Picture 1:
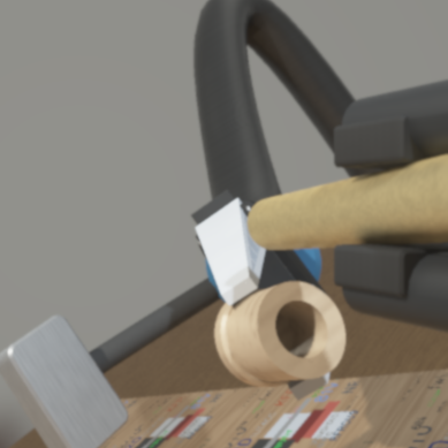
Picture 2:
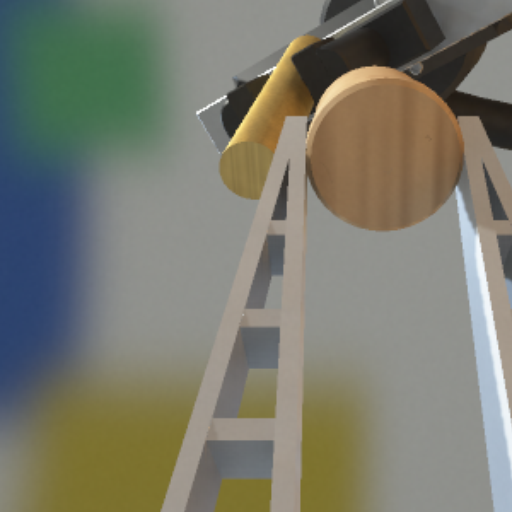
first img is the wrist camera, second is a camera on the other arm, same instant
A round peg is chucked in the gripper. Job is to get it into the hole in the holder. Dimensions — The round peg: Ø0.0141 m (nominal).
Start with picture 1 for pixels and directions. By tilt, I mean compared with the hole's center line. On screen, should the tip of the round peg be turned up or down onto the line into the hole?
down
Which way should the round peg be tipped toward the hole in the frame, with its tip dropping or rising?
dropping
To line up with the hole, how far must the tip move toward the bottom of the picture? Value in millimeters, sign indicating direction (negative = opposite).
28
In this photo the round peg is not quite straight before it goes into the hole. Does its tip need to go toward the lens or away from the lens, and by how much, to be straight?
Toward the lens, 8°
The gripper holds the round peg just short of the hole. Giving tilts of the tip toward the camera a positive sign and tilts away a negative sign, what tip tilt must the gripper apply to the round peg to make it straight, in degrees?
+8°
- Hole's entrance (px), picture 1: (301, 328)
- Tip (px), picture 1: (271, 224)
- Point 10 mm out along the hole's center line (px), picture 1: (323, 324)
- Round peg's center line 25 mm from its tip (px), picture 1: (322, 216)
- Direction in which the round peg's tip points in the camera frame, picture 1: [-0.13, 0.10, 0.99]
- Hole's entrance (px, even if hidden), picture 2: (374, 126)
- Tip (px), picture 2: (250, 171)
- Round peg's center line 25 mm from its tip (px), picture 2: (274, 125)
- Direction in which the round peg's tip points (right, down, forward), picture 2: [-0.13, 0.45, -0.88]
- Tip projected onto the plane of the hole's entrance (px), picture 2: (249, 175)
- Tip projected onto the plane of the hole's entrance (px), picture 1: (266, 227)
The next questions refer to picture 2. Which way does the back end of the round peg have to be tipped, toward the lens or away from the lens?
Away from the lens
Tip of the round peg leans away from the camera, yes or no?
Yes
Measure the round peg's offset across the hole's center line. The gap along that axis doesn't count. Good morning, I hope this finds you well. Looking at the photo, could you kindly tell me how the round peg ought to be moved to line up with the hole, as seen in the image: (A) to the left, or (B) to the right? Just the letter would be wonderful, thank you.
B
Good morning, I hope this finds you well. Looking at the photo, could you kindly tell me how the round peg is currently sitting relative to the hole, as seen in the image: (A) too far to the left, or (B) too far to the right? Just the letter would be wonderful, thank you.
A
